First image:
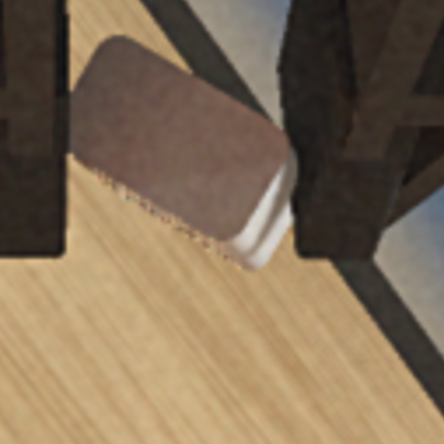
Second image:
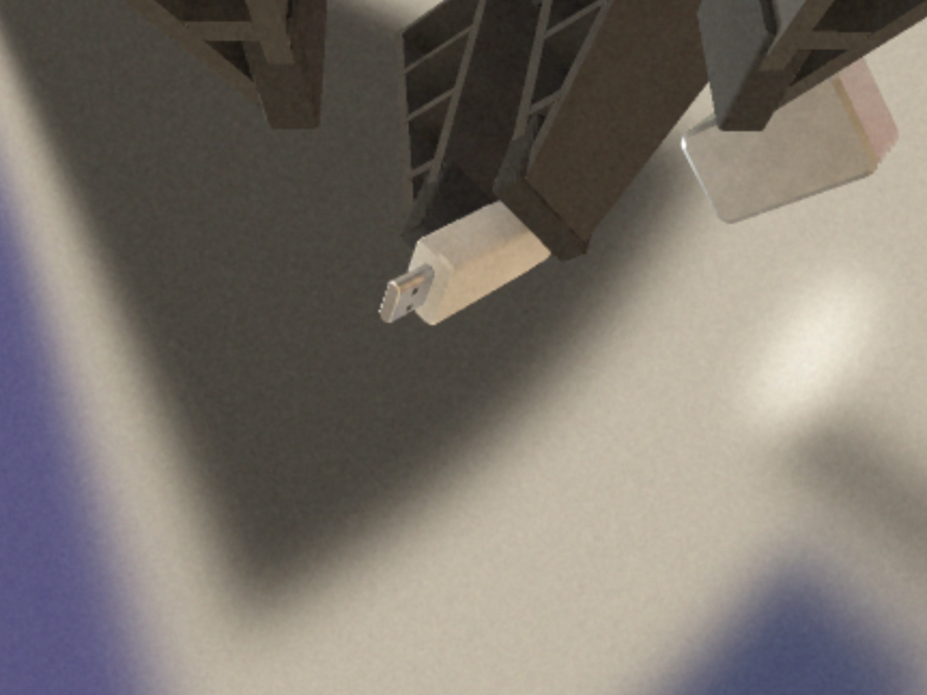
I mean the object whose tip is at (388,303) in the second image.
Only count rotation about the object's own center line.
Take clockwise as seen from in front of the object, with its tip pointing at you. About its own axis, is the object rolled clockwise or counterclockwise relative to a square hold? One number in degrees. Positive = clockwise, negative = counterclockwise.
-31
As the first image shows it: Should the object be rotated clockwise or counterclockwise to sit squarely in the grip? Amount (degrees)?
31° counterclockwise
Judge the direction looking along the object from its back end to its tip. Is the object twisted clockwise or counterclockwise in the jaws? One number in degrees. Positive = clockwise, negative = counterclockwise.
+31
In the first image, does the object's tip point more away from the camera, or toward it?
away
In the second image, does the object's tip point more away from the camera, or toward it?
toward
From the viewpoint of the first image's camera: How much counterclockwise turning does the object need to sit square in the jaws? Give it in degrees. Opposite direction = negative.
+31
